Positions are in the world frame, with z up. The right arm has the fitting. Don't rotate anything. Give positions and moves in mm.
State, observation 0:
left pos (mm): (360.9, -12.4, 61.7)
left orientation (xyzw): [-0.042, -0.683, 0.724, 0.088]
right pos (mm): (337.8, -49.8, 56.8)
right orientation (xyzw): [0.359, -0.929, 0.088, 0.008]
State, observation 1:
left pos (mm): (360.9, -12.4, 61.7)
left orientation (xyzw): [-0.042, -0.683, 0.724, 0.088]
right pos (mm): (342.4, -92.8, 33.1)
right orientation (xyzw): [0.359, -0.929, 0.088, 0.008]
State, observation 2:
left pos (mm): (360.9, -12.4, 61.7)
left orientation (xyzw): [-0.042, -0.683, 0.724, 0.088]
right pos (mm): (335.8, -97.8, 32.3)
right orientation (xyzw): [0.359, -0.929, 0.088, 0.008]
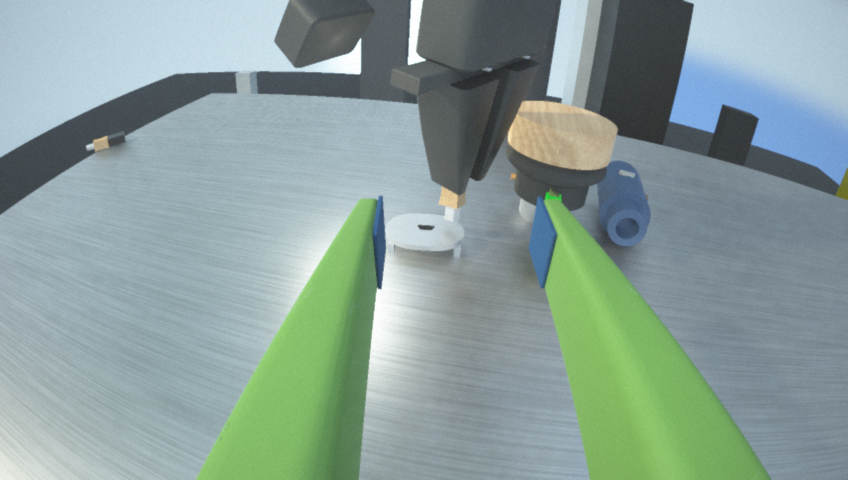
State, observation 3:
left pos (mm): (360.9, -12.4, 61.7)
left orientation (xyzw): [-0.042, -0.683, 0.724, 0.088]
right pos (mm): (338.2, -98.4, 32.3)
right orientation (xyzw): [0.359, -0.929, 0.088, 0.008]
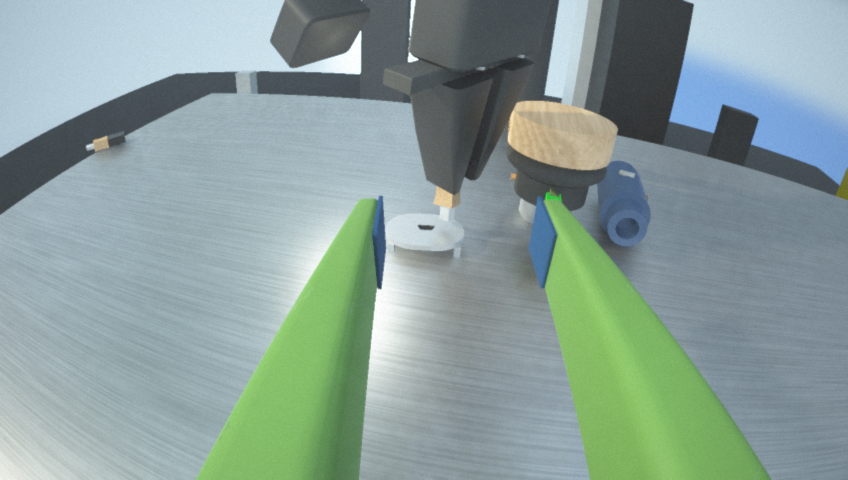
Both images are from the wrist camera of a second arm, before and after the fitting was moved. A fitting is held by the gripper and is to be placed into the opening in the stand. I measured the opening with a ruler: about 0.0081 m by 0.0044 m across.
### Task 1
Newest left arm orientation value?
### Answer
[-0.042, -0.683, 0.724, 0.088]
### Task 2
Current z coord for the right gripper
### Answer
32.3 mm
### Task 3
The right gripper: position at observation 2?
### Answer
(335.8, -97.8, 32.3)
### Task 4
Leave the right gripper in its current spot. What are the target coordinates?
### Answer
(338.2, -98.4, 32.3)
